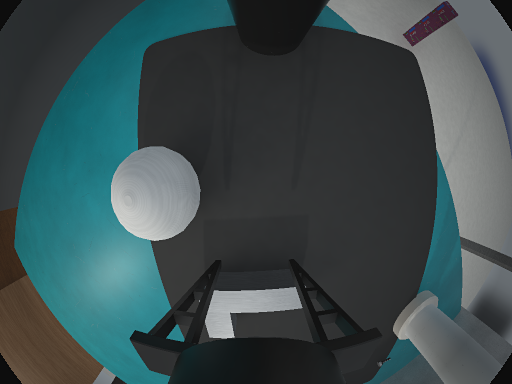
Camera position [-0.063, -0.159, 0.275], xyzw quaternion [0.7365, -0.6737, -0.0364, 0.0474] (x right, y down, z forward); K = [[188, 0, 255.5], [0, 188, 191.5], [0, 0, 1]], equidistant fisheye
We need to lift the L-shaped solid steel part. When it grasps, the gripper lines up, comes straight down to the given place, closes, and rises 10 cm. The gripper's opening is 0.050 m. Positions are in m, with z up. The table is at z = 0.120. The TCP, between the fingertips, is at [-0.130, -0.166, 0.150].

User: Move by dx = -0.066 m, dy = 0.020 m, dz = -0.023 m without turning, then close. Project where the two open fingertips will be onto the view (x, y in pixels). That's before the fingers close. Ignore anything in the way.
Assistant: [205, 304] and [254, 306]

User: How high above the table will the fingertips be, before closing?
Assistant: 0.007 m

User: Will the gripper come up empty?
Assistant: No

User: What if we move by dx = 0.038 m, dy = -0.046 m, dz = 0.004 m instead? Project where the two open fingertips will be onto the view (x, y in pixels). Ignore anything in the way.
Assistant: [291, 221] and [355, 218]

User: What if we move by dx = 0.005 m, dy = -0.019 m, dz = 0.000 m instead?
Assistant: [247, 259] and [313, 256]

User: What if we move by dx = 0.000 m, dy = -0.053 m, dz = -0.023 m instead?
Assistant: [287, 255] and [339, 250]

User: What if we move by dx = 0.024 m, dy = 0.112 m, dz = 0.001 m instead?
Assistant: [101, 213] and [144, 216]

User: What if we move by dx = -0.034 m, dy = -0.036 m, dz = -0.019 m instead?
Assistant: [263, 288] and [316, 284]
